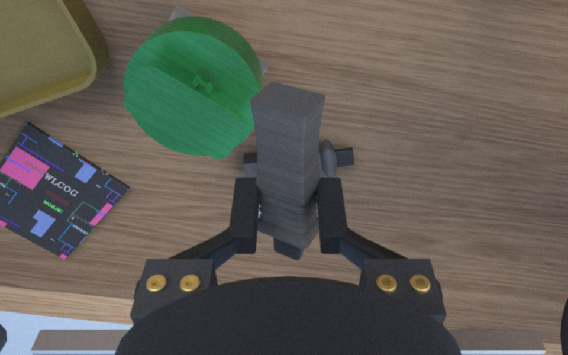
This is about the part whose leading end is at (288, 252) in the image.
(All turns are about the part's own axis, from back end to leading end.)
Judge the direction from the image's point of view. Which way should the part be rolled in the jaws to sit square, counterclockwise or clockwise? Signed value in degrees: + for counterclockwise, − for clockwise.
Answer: 28
